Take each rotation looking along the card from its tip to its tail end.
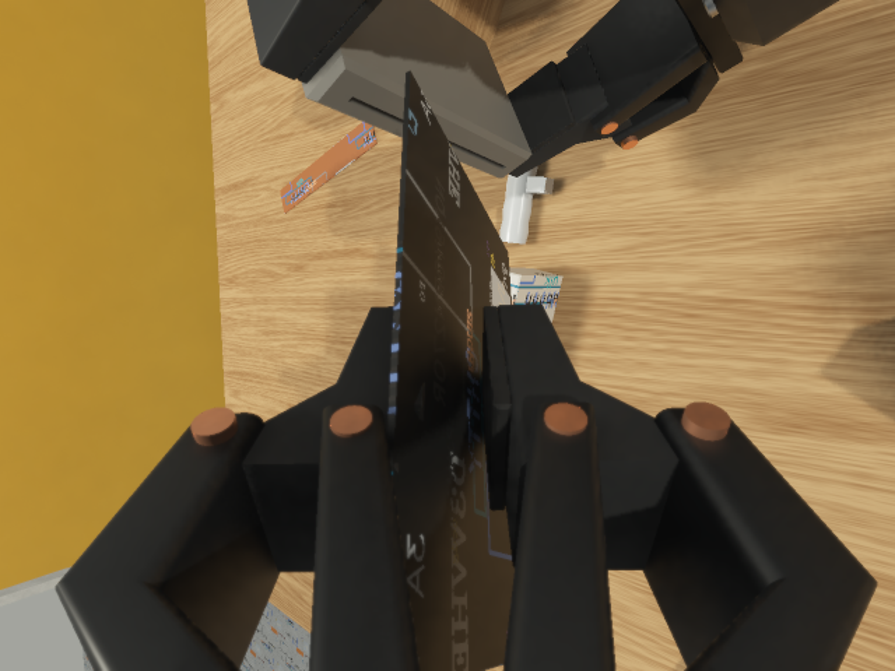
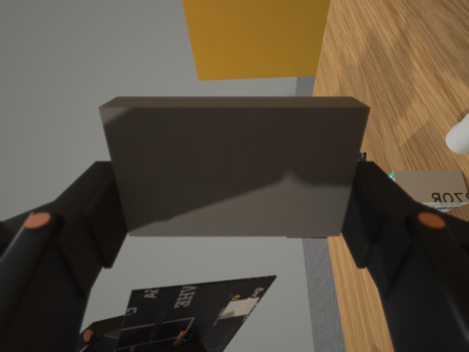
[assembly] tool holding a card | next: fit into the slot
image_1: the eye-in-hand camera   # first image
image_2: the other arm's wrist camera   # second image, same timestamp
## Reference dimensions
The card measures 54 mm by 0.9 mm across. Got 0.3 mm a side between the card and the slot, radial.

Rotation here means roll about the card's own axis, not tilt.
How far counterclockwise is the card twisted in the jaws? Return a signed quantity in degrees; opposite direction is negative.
-22
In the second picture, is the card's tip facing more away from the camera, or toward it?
Toward
